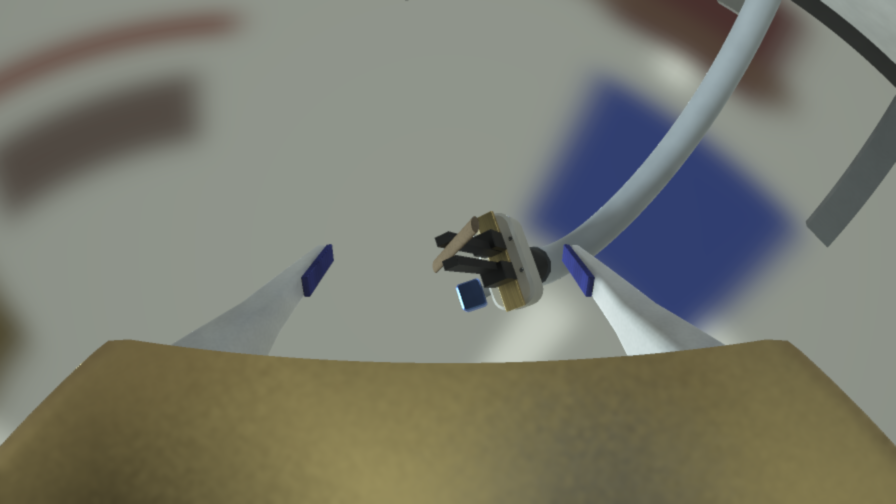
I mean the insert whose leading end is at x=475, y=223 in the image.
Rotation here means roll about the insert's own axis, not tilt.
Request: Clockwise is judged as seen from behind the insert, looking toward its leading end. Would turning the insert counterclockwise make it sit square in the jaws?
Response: No
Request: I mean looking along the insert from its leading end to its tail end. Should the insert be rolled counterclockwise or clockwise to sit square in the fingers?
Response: Counterclockwise
